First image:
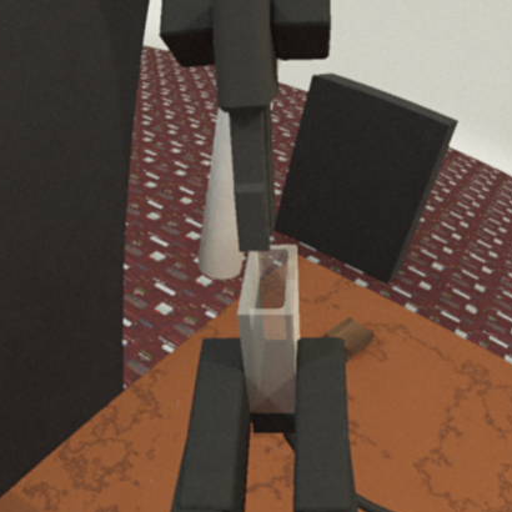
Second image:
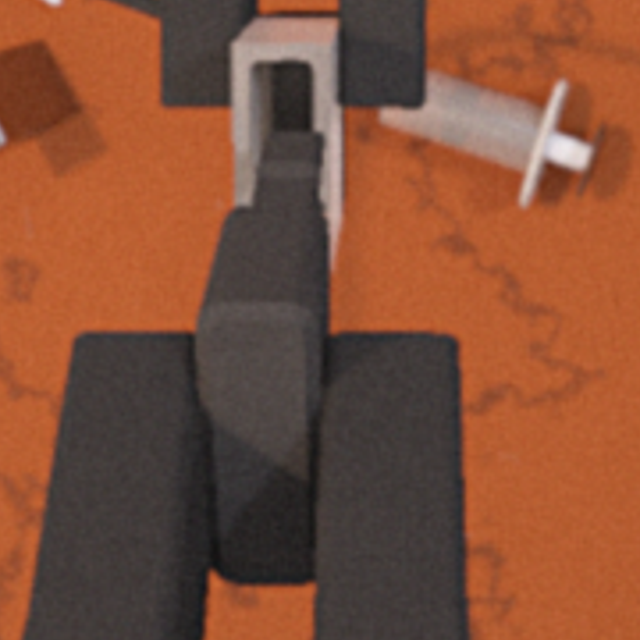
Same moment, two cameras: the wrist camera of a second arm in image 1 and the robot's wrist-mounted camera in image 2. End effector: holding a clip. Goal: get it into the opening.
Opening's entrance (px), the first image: [269, 276]
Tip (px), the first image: [259, 234]
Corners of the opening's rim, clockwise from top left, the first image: [257, 249], [288, 248], [284, 308], [247, 309]
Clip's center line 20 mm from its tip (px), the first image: [252, 133]
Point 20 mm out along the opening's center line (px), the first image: [263, 182]
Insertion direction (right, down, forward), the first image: [0.01, 0.76, 0.65]
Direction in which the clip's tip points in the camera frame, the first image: [0.02, 0.84, 0.53]
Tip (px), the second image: [297, 217]
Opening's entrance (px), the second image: [282, 160]
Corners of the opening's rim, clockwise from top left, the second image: [248, 59], [314, 59], [315, 259], [251, 258]
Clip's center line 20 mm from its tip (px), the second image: [283, 304]
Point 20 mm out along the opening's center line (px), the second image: [264, 204]
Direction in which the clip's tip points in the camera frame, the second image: [0.02, -0.47, 0.88]
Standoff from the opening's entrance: 7.1 mm
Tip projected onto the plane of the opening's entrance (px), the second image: [302, 201]
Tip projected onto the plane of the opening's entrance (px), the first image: [261, 264]
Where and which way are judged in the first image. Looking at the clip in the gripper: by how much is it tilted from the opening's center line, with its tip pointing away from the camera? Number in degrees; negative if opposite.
-9
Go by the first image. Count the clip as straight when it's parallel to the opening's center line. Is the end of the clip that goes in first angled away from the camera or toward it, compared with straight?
toward
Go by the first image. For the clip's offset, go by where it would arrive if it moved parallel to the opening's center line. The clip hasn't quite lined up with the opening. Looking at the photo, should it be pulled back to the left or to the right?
It should be pulled back to the right.
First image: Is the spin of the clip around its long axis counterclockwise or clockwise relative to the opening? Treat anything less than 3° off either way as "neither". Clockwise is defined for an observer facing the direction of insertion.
neither
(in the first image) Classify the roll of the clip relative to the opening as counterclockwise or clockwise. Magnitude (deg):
0°
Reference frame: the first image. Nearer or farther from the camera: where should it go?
nearer
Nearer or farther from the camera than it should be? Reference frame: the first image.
farther
